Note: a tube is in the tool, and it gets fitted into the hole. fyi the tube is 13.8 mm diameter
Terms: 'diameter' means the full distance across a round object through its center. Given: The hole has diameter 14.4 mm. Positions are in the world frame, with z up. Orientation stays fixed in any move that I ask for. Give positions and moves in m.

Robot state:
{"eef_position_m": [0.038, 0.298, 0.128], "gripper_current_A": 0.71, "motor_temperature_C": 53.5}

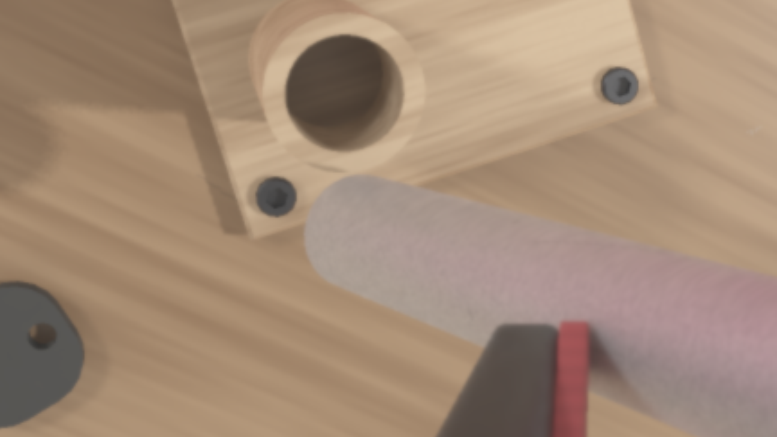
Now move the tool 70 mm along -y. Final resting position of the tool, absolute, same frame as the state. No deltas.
[0.038, 0.228, 0.128]

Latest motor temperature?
53.5 C
